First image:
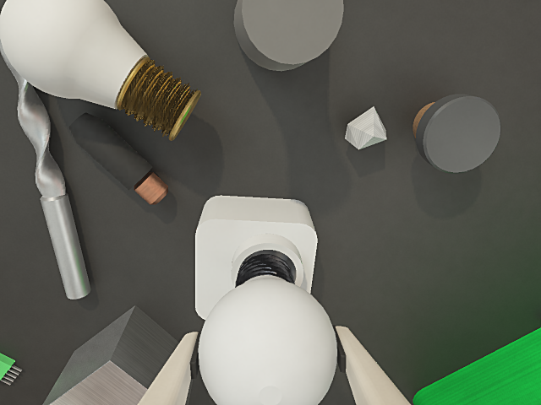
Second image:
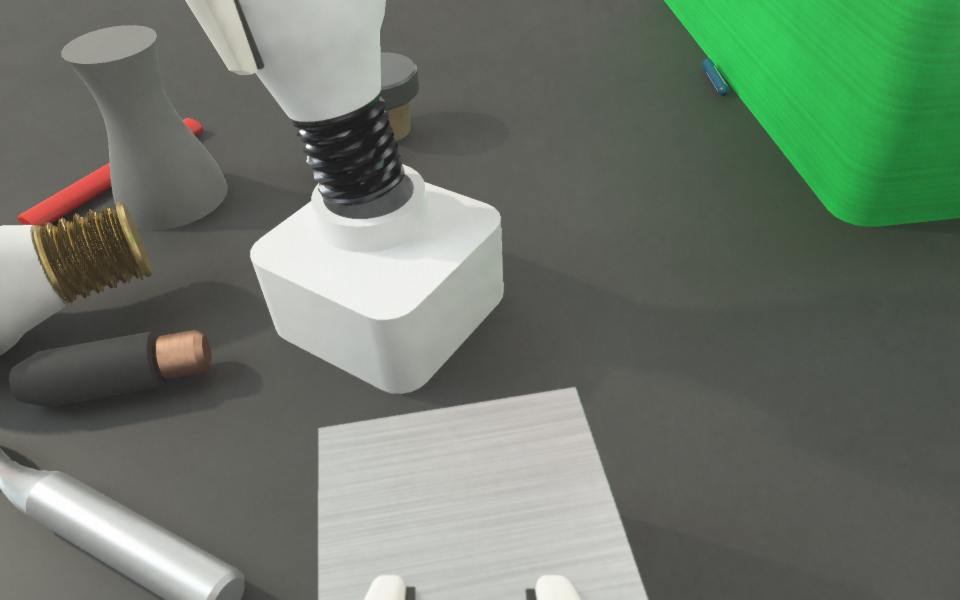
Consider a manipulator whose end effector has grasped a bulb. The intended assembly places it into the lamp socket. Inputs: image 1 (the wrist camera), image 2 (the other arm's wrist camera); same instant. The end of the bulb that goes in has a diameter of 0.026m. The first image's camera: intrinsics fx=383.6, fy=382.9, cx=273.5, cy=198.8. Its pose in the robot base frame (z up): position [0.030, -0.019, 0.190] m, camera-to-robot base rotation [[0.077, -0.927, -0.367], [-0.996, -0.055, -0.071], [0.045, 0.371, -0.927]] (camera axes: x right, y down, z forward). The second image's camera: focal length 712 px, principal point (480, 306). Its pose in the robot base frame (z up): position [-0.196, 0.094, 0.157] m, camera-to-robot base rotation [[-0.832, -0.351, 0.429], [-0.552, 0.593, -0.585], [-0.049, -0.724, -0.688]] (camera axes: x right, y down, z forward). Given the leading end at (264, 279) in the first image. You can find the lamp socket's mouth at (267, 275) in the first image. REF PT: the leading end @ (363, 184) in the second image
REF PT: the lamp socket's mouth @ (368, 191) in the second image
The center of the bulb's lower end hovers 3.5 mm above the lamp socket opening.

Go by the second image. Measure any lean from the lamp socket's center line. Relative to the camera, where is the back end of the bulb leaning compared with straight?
Away from the camera
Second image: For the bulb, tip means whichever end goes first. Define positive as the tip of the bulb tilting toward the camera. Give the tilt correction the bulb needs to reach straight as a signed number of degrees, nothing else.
-7
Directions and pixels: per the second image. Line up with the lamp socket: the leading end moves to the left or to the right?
Right
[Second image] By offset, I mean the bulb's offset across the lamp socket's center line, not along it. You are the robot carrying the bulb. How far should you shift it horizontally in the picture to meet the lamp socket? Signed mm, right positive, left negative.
+1 mm
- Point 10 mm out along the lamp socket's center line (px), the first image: (268, 287)
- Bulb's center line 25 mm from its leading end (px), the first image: (265, 305)
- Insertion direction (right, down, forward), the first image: [-0.05, -0.37, 0.93]
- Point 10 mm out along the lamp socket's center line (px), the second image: (362, 162)
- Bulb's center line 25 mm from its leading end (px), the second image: (335, 102)
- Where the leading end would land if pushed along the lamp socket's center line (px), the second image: (365, 194)
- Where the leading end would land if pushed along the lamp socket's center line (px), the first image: (264, 275)
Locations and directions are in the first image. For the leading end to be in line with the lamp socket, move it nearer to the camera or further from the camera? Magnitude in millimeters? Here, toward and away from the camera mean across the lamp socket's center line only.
0 mm
